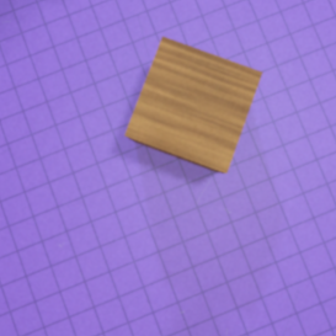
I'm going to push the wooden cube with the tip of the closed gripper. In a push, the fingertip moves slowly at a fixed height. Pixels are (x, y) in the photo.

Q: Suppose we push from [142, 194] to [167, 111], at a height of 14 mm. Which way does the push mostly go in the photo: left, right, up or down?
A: up

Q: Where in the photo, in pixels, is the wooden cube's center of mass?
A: [192, 110]

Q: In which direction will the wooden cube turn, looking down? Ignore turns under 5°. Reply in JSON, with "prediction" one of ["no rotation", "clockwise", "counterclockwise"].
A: {"prediction": "clockwise"}
